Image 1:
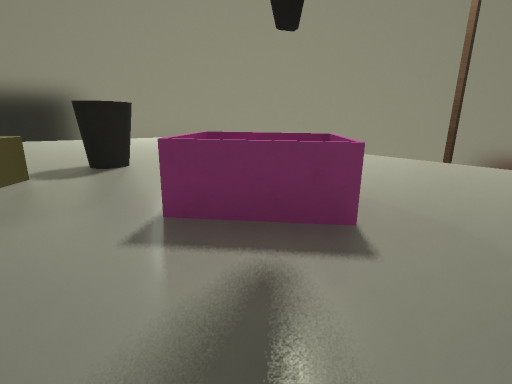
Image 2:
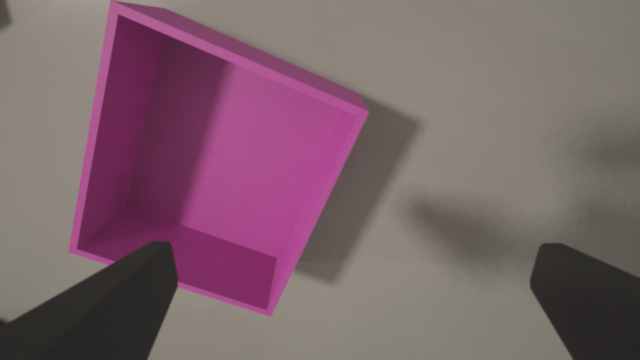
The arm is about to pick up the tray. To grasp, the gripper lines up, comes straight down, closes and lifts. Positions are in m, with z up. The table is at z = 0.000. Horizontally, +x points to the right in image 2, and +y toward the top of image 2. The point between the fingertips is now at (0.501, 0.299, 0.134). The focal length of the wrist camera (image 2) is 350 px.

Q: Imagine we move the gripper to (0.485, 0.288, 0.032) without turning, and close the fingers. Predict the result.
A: It's held firmly, and lifts cleanly.

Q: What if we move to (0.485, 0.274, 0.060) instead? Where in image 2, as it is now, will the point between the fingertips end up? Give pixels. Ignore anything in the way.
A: (308, 214)

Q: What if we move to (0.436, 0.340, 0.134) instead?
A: (93, 121)

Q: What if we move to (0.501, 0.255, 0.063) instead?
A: (339, 249)
